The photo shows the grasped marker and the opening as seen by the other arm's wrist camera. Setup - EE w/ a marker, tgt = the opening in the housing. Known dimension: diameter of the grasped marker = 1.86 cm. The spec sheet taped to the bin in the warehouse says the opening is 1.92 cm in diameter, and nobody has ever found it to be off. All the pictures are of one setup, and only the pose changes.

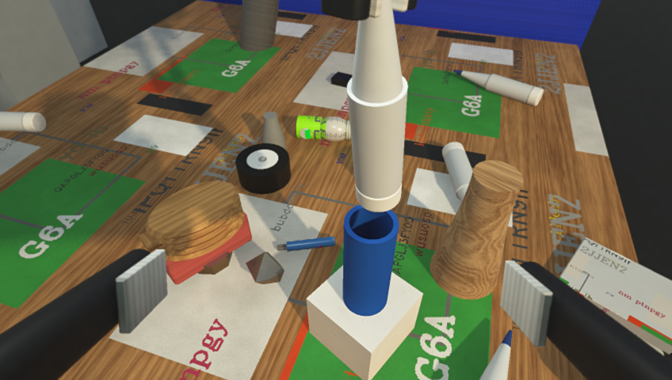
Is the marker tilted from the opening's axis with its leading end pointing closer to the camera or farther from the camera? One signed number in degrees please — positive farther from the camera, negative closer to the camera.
9
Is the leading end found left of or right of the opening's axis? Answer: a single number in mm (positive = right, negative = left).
2.0
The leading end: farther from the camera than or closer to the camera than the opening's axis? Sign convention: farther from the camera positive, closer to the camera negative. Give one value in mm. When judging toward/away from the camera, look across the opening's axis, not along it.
3.3
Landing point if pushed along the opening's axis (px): (376, 217)
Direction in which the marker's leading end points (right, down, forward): [0.09, 0.61, 0.79]
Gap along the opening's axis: 13.4 mm

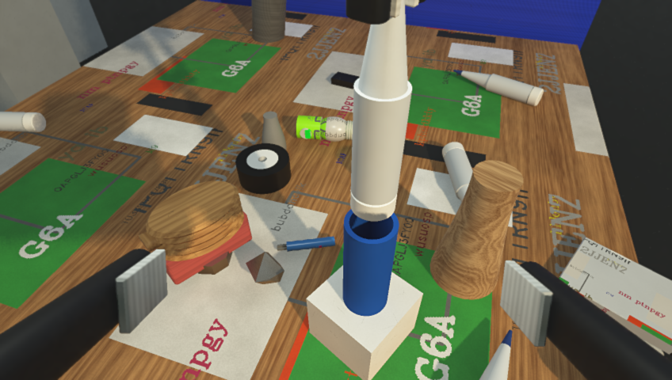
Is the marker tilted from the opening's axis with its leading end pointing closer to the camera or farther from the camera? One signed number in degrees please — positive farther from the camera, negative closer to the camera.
0
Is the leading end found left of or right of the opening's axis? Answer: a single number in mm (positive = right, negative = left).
0.0
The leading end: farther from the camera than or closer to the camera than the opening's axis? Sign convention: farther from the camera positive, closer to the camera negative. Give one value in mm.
-0.1
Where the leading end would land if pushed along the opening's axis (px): (371, 222)
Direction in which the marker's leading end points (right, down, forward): [0.00, 0.72, 0.69]
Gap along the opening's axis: 10.0 mm

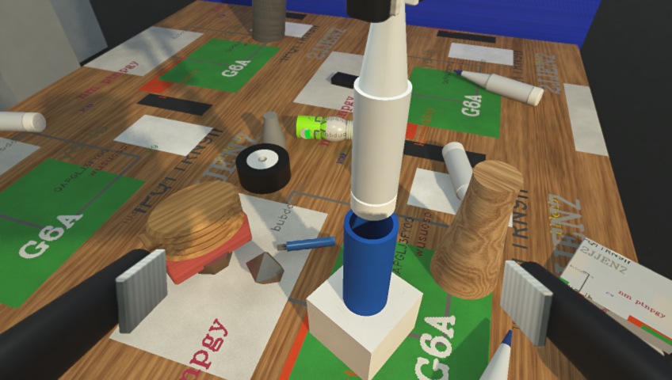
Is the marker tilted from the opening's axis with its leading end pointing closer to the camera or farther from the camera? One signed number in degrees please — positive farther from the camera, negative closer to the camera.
0
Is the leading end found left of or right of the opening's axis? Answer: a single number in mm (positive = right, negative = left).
0.0
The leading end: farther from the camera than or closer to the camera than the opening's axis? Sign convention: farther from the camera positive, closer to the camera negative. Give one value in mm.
0.0
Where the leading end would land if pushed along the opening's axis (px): (371, 222)
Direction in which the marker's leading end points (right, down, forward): [0.00, 0.73, 0.69]
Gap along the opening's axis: 10.3 mm

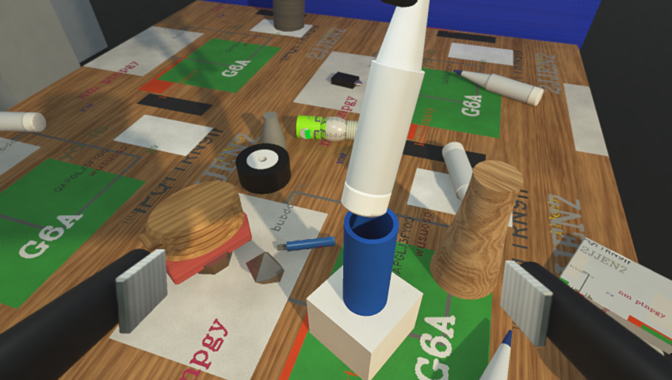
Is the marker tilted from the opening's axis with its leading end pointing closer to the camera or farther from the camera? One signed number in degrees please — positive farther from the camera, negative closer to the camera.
-20
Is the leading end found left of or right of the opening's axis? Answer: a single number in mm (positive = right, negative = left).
-3.7
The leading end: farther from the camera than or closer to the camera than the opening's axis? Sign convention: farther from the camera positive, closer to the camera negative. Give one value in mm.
-5.4
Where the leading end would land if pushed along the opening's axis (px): (361, 231)
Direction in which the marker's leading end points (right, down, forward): [-0.19, 0.89, 0.41]
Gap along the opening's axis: 14.6 mm

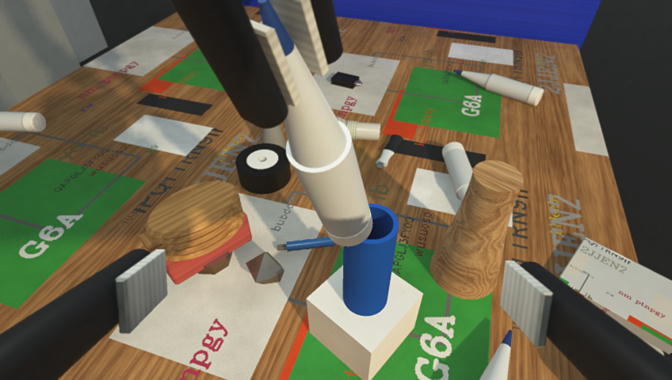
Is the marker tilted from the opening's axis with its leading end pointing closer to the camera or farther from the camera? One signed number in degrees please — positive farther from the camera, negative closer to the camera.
18
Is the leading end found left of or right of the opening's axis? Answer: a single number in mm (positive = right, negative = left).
-8.9
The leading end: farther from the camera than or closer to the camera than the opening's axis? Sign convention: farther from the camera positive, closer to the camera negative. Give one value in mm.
-11.7
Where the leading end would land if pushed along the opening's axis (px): (349, 242)
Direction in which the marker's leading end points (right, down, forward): [0.18, 0.48, 0.86]
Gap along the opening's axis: 10.2 mm

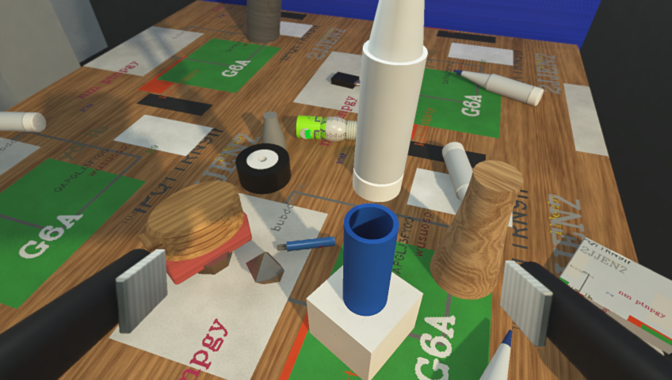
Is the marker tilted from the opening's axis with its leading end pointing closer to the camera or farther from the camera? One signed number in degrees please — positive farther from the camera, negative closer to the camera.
2
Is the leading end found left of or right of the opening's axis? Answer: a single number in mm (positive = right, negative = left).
0.8
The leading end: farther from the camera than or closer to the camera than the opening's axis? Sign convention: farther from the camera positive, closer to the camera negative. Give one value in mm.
-3.2
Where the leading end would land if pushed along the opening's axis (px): (372, 228)
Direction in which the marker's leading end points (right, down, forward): [-0.03, 0.70, 0.71]
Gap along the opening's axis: 24.1 mm

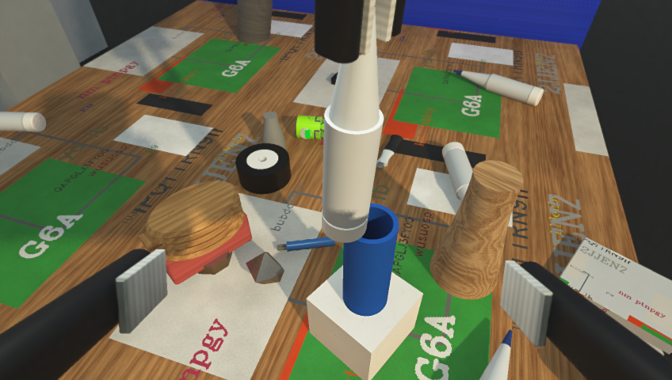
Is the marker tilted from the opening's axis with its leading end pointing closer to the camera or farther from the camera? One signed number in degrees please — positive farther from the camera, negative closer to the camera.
3
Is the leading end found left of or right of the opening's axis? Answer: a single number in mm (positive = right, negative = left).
-11.5
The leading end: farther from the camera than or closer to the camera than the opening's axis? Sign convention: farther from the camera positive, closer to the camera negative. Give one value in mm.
-7.2
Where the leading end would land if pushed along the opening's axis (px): (343, 233)
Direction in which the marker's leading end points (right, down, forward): [-0.05, 0.69, 0.72]
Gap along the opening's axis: 4.7 mm

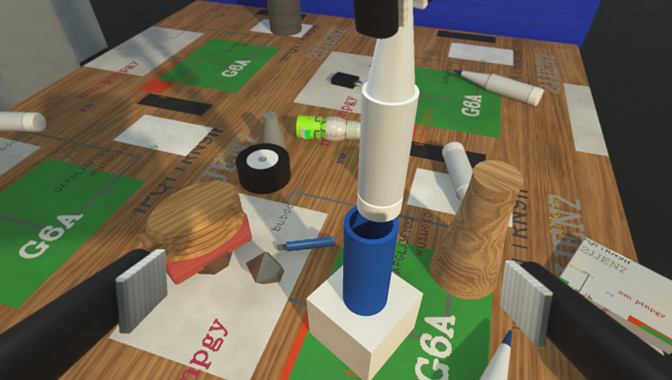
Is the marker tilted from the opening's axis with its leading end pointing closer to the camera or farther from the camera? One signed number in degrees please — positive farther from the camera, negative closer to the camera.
1
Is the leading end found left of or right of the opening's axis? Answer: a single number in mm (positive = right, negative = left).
2.6
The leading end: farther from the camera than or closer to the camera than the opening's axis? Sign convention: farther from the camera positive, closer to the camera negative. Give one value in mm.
1.7
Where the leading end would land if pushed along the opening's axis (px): (377, 220)
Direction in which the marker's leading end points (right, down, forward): [0.00, 0.72, 0.70]
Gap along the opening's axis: 8.1 mm
